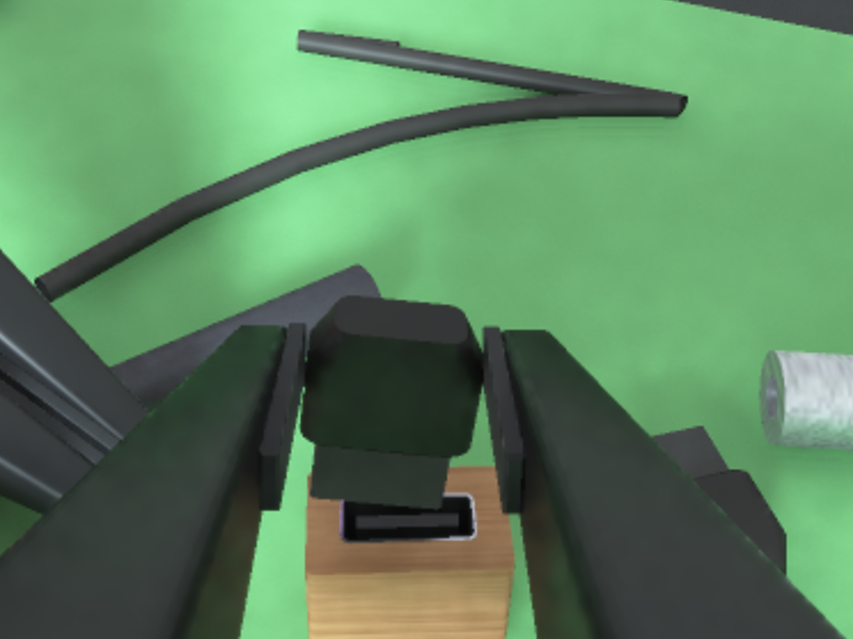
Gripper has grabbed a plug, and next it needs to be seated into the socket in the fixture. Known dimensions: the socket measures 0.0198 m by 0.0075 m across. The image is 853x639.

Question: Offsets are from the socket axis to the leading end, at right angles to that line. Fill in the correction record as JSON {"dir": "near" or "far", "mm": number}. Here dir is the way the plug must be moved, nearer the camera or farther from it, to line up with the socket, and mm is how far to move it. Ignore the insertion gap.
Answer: {"dir": "far", "mm": 0.7}
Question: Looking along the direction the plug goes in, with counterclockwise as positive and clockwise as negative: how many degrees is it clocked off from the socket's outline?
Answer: -3°
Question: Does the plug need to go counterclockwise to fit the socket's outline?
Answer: Yes
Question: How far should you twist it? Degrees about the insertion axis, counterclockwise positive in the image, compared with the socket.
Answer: +3
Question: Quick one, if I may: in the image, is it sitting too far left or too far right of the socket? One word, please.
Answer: left
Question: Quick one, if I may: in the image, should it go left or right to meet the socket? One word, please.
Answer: right
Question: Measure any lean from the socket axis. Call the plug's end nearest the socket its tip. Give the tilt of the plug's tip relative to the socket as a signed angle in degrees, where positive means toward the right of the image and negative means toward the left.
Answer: -6°
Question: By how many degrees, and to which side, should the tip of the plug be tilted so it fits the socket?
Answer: 6° to the right
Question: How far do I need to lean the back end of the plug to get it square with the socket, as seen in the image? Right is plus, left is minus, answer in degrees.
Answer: -6°
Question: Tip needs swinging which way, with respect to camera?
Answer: Away from the camera.
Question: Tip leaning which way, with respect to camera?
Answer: Toward the camera.
